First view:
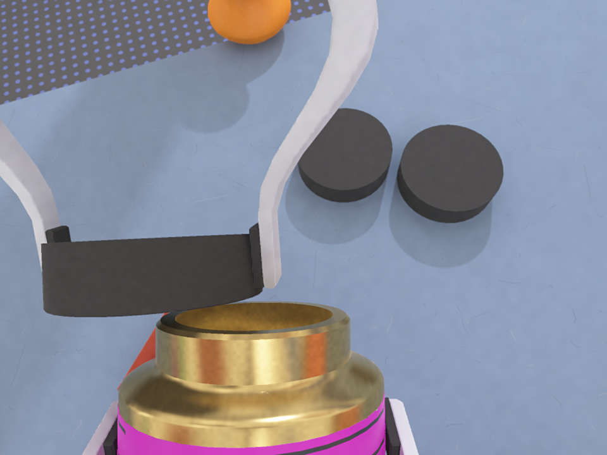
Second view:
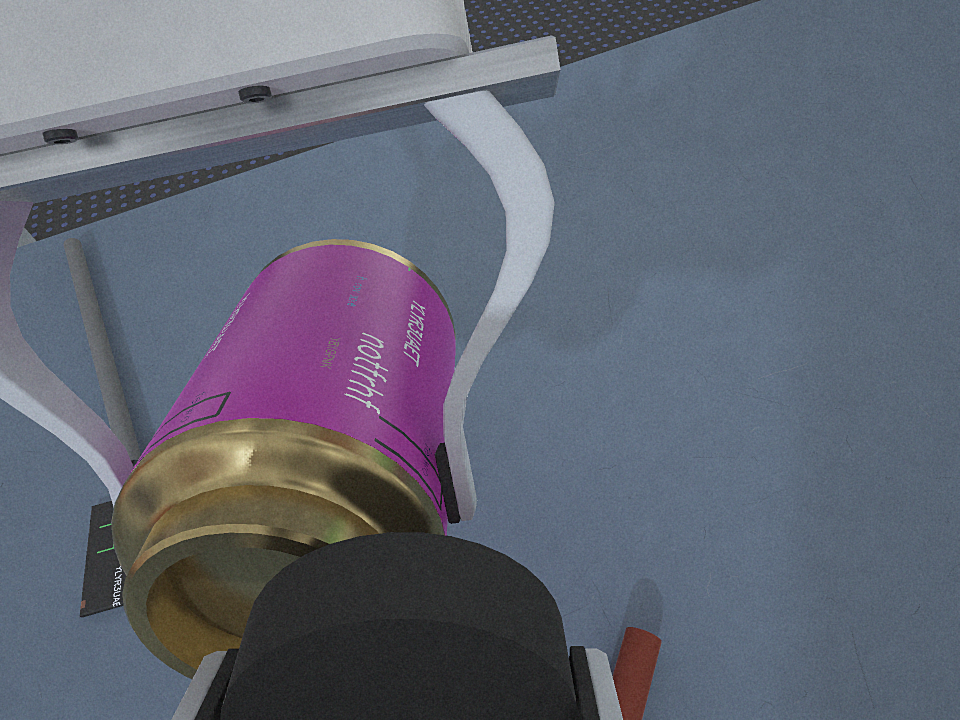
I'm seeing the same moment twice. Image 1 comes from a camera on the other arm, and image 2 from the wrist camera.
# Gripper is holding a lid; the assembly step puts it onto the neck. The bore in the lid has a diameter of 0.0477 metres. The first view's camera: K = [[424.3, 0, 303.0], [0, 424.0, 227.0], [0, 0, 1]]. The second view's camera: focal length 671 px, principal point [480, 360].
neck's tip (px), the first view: [255, 314]
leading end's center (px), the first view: [161, 297]
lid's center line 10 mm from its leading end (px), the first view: [160, 258]
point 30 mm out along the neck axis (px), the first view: [254, 193]
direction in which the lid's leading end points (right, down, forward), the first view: [0.05, 1.00, -0.01]
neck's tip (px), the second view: [261, 624]
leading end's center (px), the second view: [407, 643]
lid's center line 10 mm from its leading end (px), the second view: [404, 700]
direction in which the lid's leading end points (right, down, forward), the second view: [-0.04, -0.52, 0.85]
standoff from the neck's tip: 3.7 mm
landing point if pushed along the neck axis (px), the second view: [409, 624]
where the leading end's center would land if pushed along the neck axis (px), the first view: [161, 311]

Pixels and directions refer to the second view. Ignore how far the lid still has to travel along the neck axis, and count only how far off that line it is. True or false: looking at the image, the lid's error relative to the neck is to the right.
True

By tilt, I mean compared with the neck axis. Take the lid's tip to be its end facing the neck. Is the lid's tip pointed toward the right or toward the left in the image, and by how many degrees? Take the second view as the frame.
Toward the left, 1.8°

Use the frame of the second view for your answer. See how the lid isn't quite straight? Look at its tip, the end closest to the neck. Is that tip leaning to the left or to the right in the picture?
Left

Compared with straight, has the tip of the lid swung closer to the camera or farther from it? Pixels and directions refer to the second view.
farther

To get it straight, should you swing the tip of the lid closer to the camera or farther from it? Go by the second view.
closer
